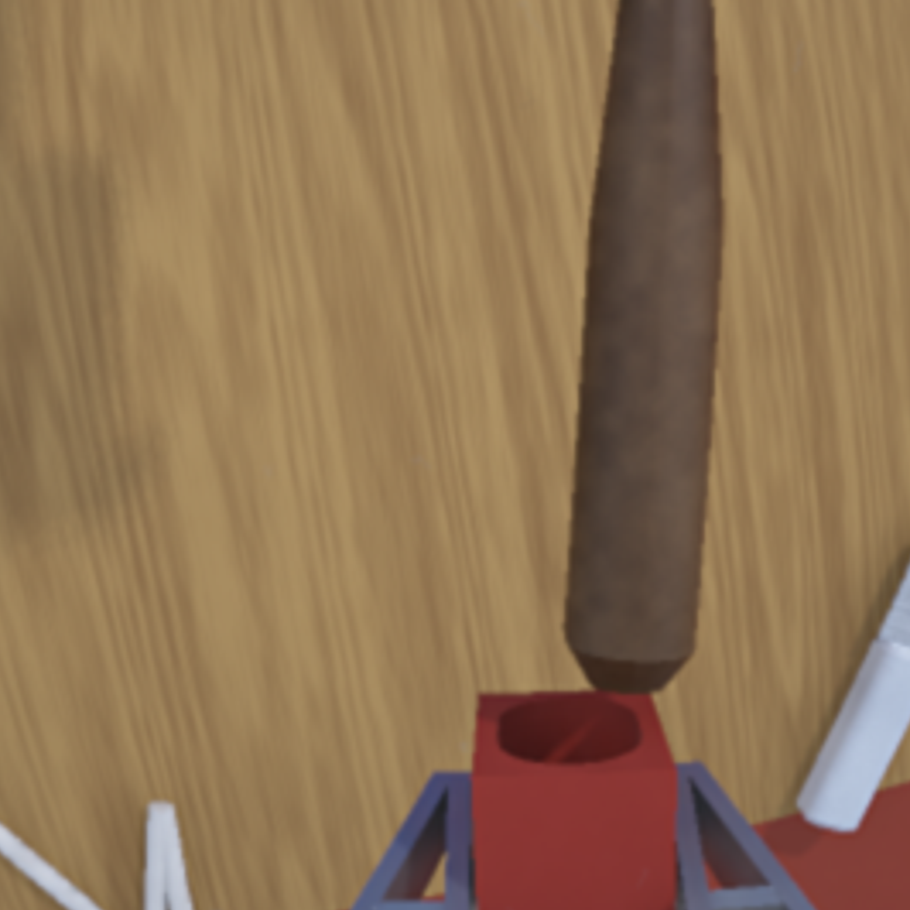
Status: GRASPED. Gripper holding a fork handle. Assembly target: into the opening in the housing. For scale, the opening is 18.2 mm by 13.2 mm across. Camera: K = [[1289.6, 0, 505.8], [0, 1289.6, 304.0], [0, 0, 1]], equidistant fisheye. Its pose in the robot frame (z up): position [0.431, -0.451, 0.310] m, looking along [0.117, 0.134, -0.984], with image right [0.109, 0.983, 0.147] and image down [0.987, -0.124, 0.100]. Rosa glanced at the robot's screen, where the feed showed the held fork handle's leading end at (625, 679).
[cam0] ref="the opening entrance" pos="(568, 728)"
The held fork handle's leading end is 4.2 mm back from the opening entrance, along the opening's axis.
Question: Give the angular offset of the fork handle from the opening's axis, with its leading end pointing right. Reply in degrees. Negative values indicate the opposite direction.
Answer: -5
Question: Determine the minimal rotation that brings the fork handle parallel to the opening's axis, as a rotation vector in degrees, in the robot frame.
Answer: [0, 2, 6]
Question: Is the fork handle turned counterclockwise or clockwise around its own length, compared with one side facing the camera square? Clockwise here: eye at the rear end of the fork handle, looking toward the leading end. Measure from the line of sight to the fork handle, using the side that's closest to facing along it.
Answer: Counterclockwise
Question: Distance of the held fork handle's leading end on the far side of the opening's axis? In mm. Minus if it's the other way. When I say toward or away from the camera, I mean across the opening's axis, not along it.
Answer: 1.6
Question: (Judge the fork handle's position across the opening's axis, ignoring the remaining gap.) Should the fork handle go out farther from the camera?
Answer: No
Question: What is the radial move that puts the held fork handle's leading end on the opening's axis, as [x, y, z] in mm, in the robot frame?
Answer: [-0.5, -5.5, 0.5]
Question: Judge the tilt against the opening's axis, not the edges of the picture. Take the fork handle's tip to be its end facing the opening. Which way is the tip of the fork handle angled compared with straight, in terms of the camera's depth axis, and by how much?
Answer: Toward the camera, 3°
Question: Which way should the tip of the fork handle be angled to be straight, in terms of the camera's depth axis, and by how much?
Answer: Away from the camera, 3°
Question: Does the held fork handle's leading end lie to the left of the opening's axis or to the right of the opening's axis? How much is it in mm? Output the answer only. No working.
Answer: Right, 5.3 mm
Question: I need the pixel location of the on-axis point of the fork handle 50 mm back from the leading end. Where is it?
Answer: (659, 138)
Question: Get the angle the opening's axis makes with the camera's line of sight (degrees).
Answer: 70 degrees
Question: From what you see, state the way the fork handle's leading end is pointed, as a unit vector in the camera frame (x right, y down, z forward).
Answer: [-0.06, 1.00, -0.02]
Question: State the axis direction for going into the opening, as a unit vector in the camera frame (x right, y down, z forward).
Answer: [0.03, 1.00, 0.03]
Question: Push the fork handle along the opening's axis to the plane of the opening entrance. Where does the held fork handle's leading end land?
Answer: (625, 721)
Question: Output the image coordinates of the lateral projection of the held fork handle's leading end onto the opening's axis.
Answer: (567, 686)
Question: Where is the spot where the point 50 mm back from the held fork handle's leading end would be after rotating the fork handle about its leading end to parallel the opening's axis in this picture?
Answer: (611, 134)
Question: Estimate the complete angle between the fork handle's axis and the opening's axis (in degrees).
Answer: 6 degrees
